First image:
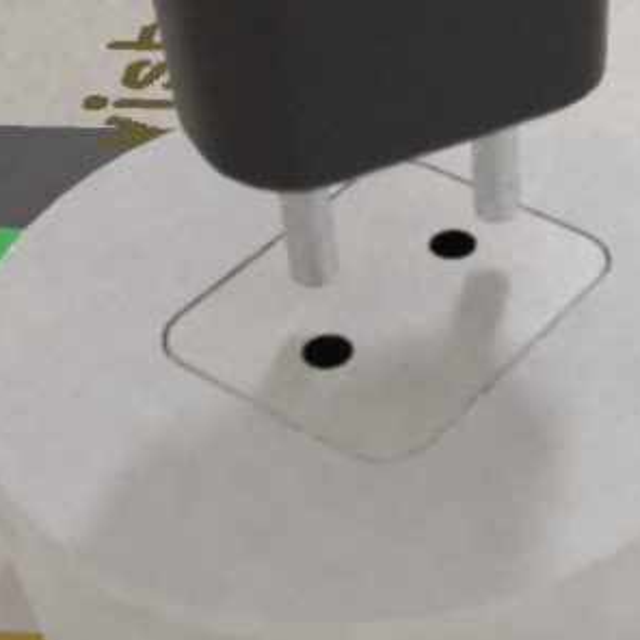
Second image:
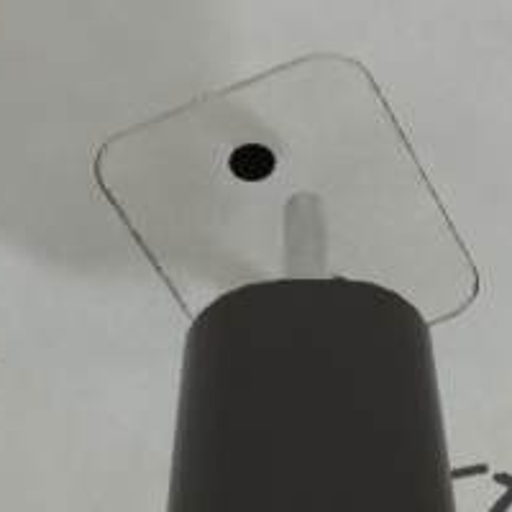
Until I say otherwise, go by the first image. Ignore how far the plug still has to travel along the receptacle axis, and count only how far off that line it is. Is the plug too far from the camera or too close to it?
Too far from the camera, by 2.1 mm.
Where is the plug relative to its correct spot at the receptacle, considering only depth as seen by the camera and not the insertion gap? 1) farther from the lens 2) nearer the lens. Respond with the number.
1
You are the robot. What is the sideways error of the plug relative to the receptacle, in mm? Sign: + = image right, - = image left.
+1.9 mm
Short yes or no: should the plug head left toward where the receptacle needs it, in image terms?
Yes
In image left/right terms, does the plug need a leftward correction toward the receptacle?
Yes
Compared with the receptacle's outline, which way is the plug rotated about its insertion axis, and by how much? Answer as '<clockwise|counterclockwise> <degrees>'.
clockwise 25
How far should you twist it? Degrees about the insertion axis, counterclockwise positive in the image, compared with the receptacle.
+25
